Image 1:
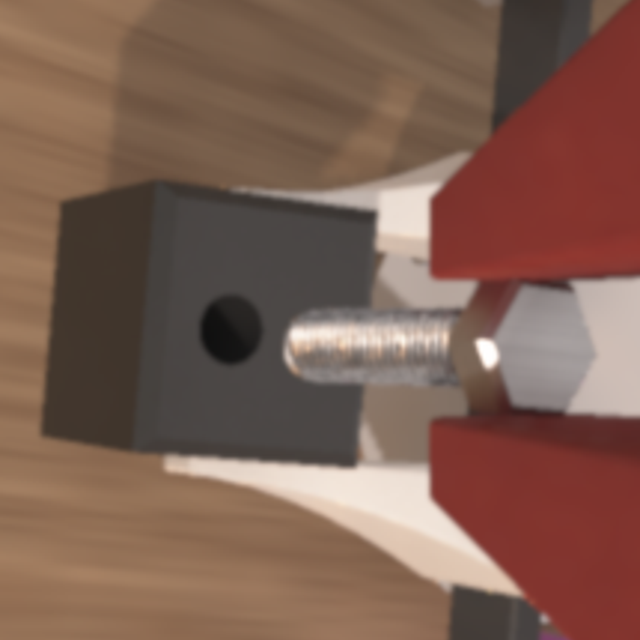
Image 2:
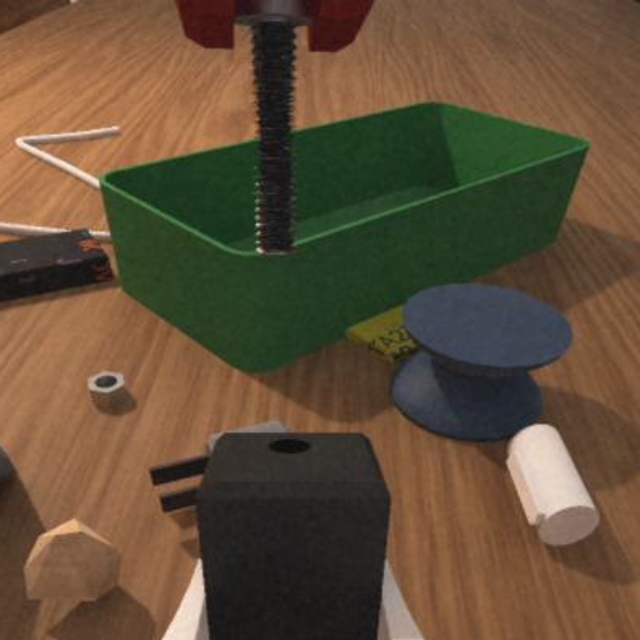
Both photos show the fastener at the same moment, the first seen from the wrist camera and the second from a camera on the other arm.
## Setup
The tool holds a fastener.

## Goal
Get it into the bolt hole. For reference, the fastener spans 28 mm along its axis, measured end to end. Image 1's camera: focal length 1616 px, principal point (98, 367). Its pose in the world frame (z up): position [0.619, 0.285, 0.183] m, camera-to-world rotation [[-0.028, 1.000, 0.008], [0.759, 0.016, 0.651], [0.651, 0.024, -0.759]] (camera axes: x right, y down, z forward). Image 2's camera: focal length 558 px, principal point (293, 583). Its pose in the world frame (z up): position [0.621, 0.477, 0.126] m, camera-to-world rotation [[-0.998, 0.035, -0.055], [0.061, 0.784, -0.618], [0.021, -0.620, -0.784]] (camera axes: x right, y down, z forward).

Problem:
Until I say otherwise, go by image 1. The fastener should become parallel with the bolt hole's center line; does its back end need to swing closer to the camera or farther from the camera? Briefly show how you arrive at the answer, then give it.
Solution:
If it were straight, the fastener would be seen about 29° from end-on
It's seen about 34° from end-on
Its back end leans 34 - 29 = 5° farther from the camera, so its tip points closer to the camera
So: Closer
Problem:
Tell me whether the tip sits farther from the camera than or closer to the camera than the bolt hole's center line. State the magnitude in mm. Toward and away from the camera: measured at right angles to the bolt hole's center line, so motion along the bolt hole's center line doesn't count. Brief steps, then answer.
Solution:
Image 1: tip at (312, 345), bolt hole at (231, 329)
Image 2: tip at (276, 252), bolt hole at (289, 446)
Let g be the gap along the axis, d the offset away from image 1's camera, and s the offset downward in image 1
s ≈ 1.4 mm
In image 1 it looks 6.8 mm out along the axis: 0.44 g + 0.9 d - 0.01 s = 6.8
In image 2 it looks 27.6 mm out along the axis: 0.95 g - 0.32 d - 0.03 s = 27.6
Solving: g = 27.2 mm, d = -5.7 mm
So: Closer, 5.7 mm
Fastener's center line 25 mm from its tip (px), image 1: (514, 348)
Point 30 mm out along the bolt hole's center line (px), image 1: (387, 328)
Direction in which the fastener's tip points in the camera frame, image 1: [-0.45, -0.02, 0.89]
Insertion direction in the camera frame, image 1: [-0.36, -0.02, 0.93]
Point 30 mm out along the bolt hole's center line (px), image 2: (289, 230)
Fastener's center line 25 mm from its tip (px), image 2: (273, 10)
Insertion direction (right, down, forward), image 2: [0.00, 0.85, 0.53]
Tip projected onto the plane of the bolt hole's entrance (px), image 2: (278, 435)
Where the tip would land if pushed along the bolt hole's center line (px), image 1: (180, 344)
